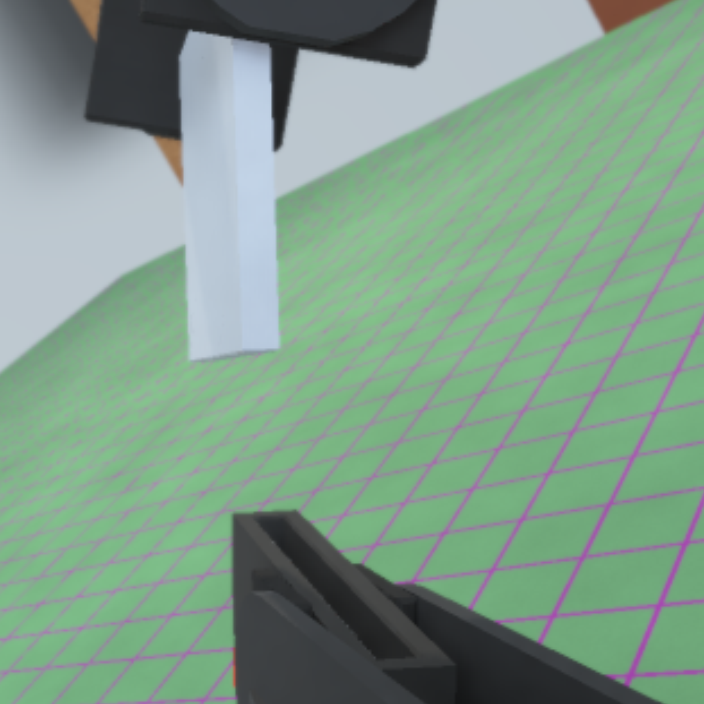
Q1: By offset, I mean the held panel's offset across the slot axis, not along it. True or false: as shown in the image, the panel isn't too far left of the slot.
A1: False

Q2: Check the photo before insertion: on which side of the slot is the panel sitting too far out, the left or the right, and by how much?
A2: The left, 9 mm

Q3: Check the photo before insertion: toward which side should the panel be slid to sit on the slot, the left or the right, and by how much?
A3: The right, 9 mm

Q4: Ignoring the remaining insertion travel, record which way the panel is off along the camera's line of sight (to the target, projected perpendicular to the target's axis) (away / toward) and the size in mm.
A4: Away, 3 mm

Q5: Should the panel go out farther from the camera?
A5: No

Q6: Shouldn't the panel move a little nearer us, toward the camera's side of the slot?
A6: Yes

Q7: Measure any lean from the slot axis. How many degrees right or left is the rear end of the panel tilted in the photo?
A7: 2° left.

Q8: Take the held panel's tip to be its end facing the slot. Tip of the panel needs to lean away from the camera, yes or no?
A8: Yes
